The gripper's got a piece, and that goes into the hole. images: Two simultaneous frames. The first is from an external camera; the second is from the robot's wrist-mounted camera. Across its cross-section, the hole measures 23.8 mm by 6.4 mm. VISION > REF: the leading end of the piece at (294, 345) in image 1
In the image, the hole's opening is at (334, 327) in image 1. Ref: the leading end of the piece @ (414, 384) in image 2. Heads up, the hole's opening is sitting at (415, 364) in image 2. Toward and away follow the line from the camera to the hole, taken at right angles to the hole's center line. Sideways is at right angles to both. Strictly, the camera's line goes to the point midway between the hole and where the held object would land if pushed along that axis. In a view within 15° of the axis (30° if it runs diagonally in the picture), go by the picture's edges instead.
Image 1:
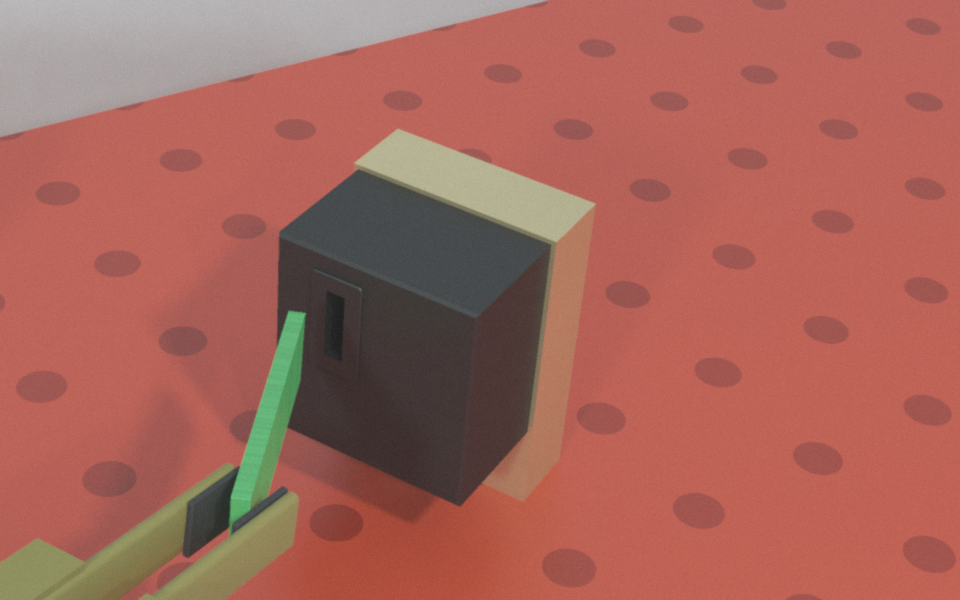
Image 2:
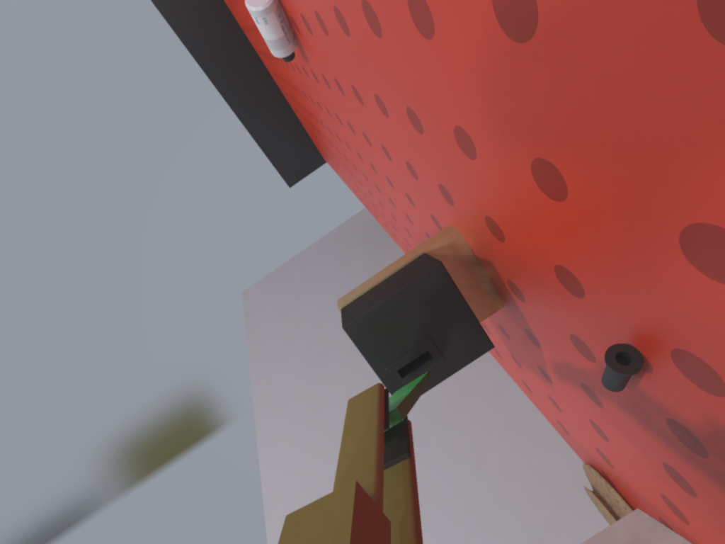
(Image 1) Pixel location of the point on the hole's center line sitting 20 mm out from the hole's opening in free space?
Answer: (295, 361)
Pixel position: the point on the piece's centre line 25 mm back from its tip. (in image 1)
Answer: (281, 391)
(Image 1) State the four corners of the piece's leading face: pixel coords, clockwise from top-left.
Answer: (288, 310), (305, 312), (300, 379), (284, 377)
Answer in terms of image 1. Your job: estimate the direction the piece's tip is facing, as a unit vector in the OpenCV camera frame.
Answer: [0.06, -0.47, 0.88]
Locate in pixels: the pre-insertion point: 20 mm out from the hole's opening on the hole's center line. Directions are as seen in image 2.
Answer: (422, 378)
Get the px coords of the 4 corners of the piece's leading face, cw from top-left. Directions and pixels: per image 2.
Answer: (396, 390), (428, 371), (433, 378), (401, 397)
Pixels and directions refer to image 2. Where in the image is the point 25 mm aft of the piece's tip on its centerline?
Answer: (407, 392)
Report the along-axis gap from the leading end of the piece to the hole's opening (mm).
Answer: 20
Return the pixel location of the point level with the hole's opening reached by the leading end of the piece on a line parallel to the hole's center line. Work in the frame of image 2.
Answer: (408, 369)
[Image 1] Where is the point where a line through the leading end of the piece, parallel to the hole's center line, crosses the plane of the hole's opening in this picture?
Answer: (333, 311)
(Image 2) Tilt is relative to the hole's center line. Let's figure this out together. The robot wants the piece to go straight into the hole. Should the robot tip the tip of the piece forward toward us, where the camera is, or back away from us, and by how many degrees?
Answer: Forward toward us, 25 degrees.
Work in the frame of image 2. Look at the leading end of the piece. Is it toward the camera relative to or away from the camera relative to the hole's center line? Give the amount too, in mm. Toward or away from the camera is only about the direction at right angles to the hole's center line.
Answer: 1 mm away
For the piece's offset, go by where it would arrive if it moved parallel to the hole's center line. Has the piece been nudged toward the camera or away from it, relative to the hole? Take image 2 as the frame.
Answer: Away from it
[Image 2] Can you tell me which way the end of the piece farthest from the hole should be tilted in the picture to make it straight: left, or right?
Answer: Right
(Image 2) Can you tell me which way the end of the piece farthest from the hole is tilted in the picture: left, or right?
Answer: Left
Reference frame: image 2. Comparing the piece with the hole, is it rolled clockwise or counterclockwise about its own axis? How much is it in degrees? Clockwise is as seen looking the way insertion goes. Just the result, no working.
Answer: 1° counterclockwise
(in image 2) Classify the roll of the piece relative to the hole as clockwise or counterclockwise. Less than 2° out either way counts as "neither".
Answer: neither
